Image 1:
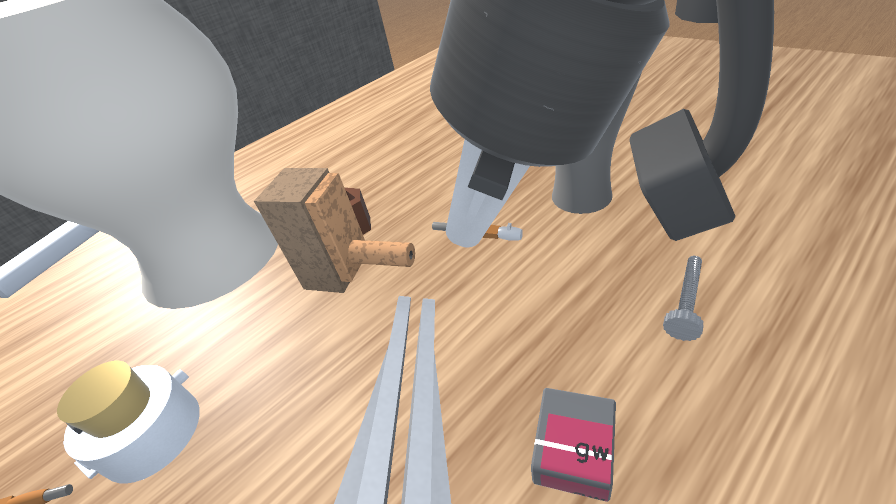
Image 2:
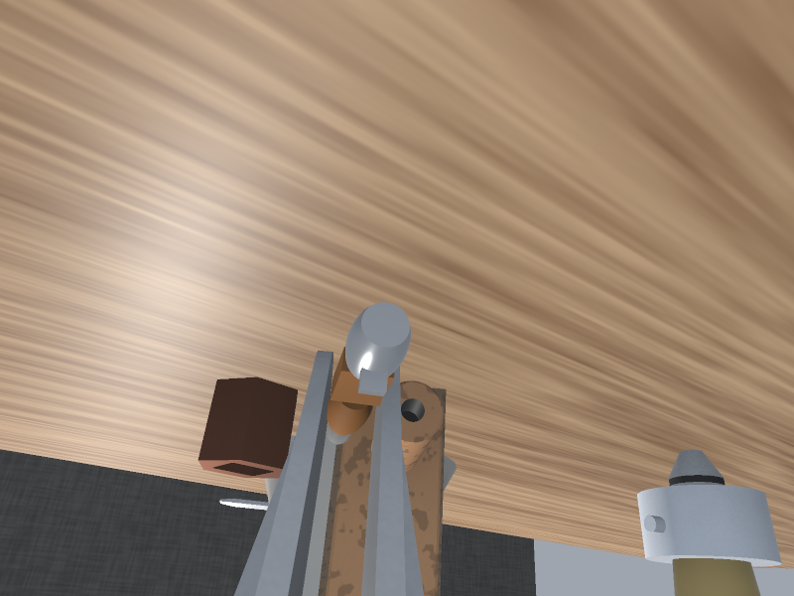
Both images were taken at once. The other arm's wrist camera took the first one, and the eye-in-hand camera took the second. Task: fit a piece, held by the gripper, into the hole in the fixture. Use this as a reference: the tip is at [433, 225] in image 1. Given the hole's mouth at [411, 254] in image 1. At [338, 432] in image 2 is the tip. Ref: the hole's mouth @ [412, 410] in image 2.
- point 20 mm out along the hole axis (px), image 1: [448, 257]
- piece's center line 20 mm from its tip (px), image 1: [470, 229]
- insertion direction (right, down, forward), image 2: [-0.10, 0.47, 0.88]
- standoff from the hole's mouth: 9.7 mm
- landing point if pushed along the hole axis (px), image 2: [337, 445]
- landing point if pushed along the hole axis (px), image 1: [415, 225]

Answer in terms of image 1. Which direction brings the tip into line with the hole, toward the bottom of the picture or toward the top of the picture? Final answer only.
down

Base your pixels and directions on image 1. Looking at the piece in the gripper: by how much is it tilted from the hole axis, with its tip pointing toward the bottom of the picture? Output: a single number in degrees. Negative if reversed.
-3

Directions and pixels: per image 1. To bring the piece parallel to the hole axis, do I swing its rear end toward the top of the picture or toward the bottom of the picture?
up

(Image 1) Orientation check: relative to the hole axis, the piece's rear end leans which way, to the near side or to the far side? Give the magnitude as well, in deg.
4° to the near side

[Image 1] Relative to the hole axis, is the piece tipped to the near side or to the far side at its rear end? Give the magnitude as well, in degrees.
4° to the near side

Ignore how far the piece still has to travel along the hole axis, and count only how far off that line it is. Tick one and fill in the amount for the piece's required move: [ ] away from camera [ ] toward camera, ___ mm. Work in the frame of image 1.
Toward camera, 4.6 mm
